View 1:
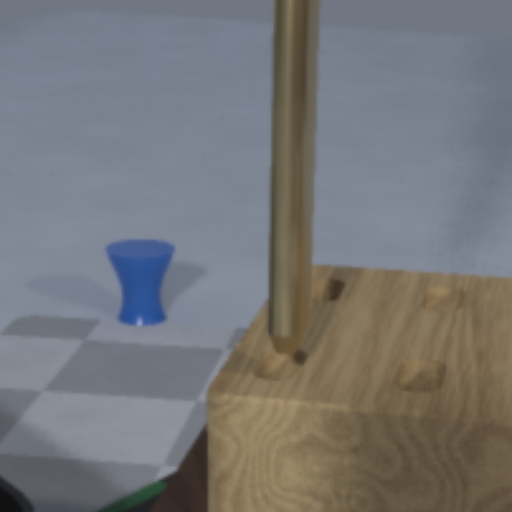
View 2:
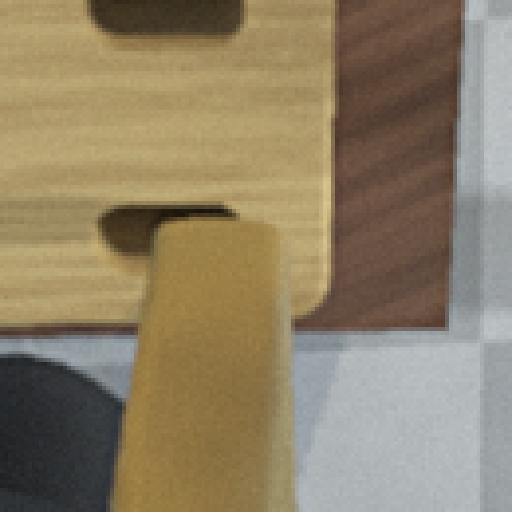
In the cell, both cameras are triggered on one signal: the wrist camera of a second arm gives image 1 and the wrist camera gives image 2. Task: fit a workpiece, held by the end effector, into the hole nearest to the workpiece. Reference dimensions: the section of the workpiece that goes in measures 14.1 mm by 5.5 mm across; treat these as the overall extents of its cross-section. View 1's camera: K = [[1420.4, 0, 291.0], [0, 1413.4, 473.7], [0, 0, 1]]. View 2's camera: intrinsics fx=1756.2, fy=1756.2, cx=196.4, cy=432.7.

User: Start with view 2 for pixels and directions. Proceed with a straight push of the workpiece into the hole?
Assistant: Not yet. Tilt the workpiece's back end 2 degrees right, pivoting on its leading end. Shift the workpiece 5.4 mm left and 2.4 mm away from the camera. Then push it straight in.
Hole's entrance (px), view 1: [280, 363]
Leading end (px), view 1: [288, 347]
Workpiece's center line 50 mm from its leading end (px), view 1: [296, 39]
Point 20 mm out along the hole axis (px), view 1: [282, 252]
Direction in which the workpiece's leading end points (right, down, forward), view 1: [-0.02, 0.92, 0.38]
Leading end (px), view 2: [221, 233]
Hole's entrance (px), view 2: [169, 238]
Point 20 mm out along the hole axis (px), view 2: [168, 313]
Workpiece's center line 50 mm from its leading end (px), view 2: [207, 462]
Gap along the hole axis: 5.1 mm
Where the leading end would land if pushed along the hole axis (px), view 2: [220, 216]
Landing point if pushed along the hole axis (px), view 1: [288, 375]
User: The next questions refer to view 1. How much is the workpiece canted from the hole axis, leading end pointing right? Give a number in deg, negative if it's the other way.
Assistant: 0
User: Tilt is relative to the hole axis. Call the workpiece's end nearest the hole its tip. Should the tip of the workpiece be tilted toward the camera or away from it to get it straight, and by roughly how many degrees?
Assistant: Away from the camera, 2°
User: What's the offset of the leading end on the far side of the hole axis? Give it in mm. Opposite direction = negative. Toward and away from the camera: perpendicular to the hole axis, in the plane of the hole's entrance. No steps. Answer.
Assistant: -5.8
